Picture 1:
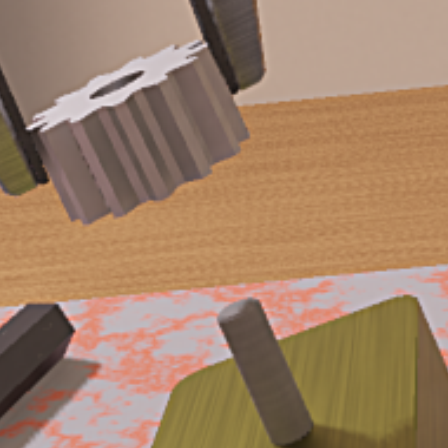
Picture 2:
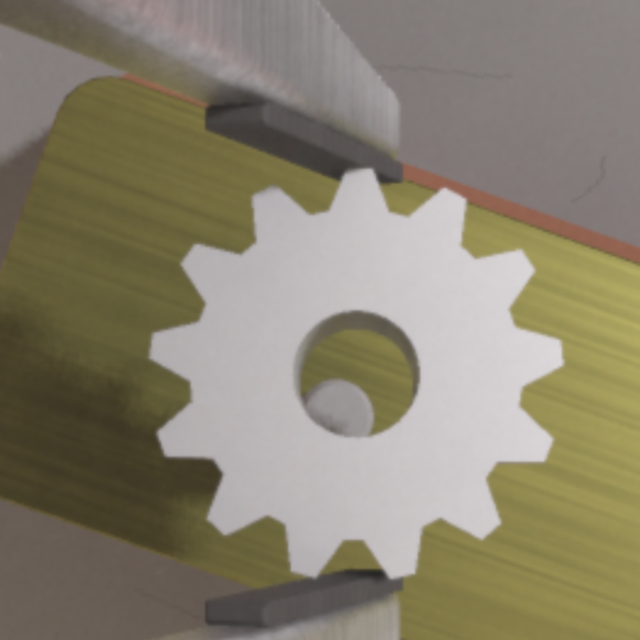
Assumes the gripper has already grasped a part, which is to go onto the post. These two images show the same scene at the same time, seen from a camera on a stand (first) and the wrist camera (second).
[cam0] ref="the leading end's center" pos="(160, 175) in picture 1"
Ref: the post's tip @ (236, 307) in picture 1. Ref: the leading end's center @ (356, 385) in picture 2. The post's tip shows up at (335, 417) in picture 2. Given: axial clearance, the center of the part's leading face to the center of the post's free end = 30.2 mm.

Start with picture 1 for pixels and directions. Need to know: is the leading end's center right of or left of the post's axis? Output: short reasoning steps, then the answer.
Leading end at (160, 175), post at (236, 307)
Gap along the axis ≈ 30.2 mm
Pushed straight on, it lands at (220, 311)
Its miss has a component of 16.6 px left
Scale that way ≈ 5.05 px/mm
Offset = 16.6 / 5.05 = 3.3 mm
Answer: Left
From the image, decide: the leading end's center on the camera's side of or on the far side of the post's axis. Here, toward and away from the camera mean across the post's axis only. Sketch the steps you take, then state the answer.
Leading end at (160, 175), post at (236, 307)
Gap along the axis ≈ 30.2 mm
Pushed straight on, it lands at (220, 311)
Its miss has a component of 2.6 px away from the camera
Scale that way ≈ 1.45 px/mm
Offset = 2.6 / 1.45 = 1.8 mm
Answer: Far side
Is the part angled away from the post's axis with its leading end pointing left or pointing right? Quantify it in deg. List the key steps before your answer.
Leading end at (160, 175)
20 mm back along its center line: (117, 85)
If it were straight, that would be at (119, 83)
The difference has a component of 2.7 px left
At about 5.12 px/mm, that's 2.7 / 5.12 = 0.5 mm
Its rear end leans asin(0.5 / 20) = 1° that way, so its leading end points right
Answer: 1° right
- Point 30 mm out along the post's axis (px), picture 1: (176, 171)
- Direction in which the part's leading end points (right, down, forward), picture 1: [0.42, 0.90, 0.12]
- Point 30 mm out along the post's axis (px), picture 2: (337, 415)
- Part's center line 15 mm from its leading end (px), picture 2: (356, 377)
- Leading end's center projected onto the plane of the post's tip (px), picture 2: (352, 392)
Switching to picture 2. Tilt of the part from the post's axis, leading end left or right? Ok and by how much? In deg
1° right
